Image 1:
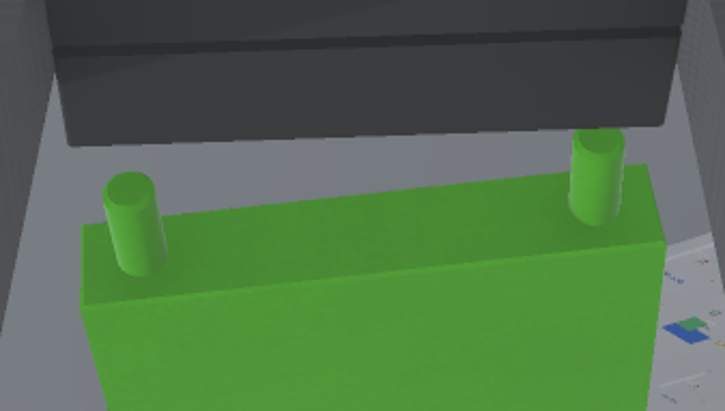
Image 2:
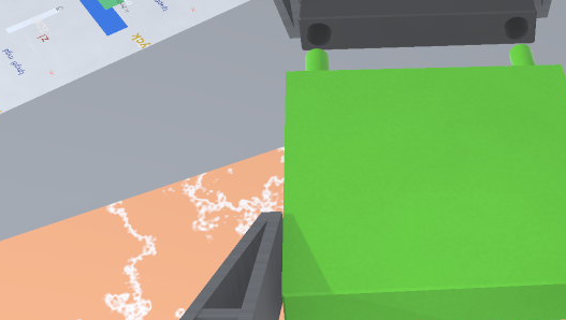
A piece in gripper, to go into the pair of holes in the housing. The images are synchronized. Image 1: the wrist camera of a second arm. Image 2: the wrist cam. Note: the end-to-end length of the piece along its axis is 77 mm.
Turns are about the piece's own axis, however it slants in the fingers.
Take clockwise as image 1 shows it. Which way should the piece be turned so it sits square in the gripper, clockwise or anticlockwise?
Clockwise
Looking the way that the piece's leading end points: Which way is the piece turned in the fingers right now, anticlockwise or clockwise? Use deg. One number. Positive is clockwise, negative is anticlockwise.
3
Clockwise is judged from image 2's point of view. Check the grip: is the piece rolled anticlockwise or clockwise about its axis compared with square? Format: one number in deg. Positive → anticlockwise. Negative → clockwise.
-3
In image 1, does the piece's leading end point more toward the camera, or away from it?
Toward
